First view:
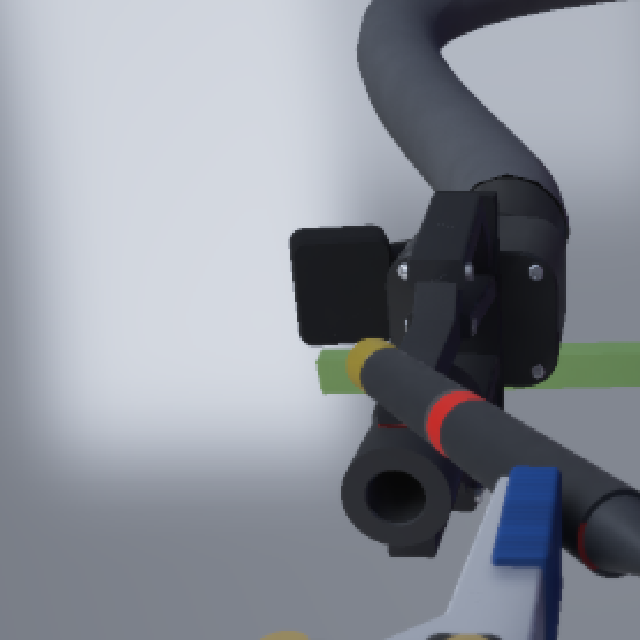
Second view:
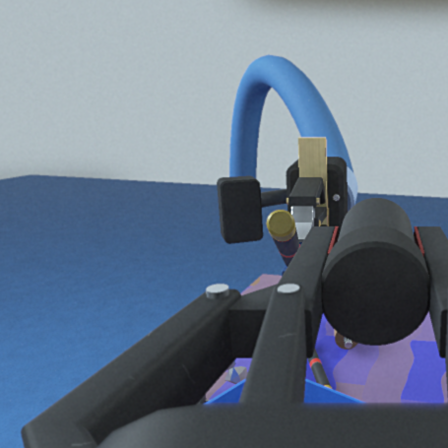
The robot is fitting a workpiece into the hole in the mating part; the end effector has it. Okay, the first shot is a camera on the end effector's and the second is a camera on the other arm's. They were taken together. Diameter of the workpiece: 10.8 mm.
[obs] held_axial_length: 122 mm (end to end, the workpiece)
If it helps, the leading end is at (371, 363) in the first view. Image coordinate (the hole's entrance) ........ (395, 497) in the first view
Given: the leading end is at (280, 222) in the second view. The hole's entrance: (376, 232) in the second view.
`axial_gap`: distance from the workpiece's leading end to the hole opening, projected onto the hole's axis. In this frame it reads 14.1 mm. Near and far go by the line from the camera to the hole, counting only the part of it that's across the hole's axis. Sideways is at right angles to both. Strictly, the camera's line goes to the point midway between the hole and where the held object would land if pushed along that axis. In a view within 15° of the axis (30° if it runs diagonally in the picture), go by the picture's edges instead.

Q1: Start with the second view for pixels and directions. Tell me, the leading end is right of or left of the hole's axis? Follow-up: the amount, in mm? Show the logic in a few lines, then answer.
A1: Leading end at (280, 222), hole at (376, 232)
Gap along the axis ≈ 14.1 mm
Pushed straight in, it lands at (272, 233)
Its miss has a component of 96.7 px left
Scale that way ≈ 2.83 px/mm
Offset = 96.7 / 2.83 = 34.2 mm
=> left, 34.2 mm

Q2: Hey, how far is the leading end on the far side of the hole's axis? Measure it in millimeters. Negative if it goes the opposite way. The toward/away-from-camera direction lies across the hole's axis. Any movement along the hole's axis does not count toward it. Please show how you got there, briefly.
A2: Leading end at (280, 222), hole at (376, 232)
Gap along the axis ≈ 14.1 mm
Pushed straight in, it lands at (272, 233)
Its miss has a component of 37.2 px away from the camera
Scale that way ≈ 2.69 px/mm
Offset = 37.2 / 2.69 = 13.8 mm
=> 13.8

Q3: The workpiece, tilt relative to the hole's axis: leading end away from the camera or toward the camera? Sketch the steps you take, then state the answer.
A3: Leading end at (280, 222)
50 mm back along its center line: (288, 244)
If it were straight, that would be at (300, 194)
The difference has a component of 47.0 px away from the camera
At about 1.98 px/mm, that's 47.0 / 1.98 = 23.7 mm
Its tail end leans asin(23.7 / 50) = 28° that way, so its leading end points toward the camera
=> toward

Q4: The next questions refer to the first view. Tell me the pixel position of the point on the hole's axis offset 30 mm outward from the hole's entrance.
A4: (367, 564)

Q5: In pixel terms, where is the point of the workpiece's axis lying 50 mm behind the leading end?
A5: (454, 420)

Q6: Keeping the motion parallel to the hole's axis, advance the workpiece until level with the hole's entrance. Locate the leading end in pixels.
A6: (385, 341)

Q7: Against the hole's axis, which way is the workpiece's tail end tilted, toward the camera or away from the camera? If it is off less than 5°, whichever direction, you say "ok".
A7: toward

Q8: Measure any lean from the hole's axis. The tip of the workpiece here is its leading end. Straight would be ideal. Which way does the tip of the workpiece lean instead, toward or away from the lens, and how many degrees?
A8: Away from the lens, 21°

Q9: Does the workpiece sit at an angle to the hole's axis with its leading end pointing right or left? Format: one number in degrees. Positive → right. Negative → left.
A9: -20

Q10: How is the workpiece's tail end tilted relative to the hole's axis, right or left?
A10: right

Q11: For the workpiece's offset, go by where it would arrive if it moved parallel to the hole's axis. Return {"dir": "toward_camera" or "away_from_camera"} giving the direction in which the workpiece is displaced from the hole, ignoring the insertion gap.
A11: {"dir": "toward_camera"}

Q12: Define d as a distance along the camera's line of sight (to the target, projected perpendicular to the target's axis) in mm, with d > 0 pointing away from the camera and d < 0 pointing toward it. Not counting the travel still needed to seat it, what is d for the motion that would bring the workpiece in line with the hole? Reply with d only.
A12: 32.7
